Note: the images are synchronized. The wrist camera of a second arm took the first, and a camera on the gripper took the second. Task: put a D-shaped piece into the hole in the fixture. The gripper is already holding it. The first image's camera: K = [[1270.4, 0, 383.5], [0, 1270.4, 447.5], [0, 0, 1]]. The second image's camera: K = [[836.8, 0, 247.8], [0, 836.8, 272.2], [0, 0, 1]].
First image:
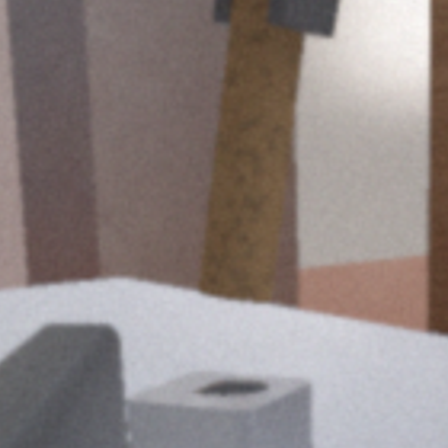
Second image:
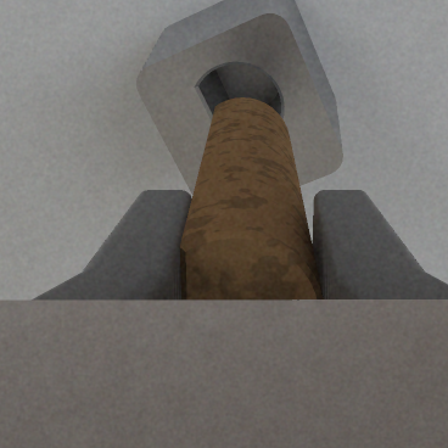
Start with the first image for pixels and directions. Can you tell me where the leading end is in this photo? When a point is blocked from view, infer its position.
x=234, y=298

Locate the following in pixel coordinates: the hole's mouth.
x=229, y=387

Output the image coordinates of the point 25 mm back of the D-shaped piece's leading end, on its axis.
x=247, y=195

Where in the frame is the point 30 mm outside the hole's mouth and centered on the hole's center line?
x=224, y=266

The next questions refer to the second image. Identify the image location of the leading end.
x=243, y=144

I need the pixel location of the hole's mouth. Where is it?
x=237, y=108

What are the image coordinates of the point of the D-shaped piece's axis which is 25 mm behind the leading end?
x=241, y=177

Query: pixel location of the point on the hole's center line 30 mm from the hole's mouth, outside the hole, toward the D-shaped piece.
x=226, y=162

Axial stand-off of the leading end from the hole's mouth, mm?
22 mm

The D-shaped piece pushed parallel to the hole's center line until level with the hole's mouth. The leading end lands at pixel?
x=248, y=106

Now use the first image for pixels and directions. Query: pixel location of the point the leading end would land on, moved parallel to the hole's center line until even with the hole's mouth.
x=237, y=388

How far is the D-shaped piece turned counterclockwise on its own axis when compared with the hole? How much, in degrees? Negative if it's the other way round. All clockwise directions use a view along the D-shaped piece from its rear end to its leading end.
-24.1

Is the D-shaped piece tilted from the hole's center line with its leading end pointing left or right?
Left

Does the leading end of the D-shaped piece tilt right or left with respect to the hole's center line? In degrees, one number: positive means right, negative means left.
-9.0

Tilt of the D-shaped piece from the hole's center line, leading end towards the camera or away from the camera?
Towards

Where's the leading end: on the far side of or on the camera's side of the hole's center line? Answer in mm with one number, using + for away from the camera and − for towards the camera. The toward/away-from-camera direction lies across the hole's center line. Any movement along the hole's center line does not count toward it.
-2

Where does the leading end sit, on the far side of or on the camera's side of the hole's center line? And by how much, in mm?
Camera's side, 2 mm
